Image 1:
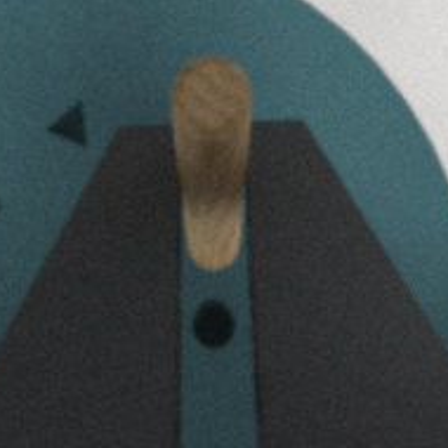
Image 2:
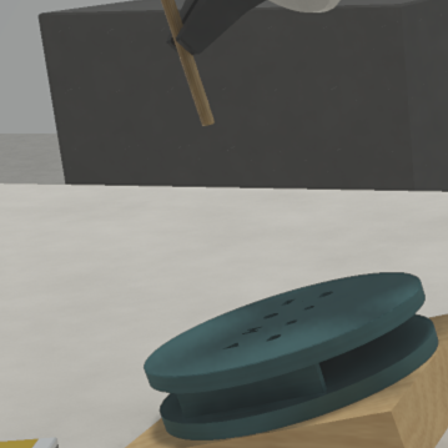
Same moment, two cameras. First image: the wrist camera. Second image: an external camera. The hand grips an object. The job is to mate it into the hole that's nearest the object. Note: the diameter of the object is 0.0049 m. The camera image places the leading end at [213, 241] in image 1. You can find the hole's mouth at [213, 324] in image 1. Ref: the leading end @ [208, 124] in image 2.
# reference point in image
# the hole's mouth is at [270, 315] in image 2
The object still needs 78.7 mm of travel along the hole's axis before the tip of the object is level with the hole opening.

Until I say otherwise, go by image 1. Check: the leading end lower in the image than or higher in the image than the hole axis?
Lower
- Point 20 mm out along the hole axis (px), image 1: [213, 307]
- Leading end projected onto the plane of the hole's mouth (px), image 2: [272, 315]
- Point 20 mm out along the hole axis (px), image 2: [255, 268]
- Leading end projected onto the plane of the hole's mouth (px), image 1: [214, 329]
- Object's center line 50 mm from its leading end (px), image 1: [211, 110]
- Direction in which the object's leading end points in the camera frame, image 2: [0.25, 0.93, 0.26]
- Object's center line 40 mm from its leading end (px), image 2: [174, 21]
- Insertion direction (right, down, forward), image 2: [0.25, 0.93, 0.26]
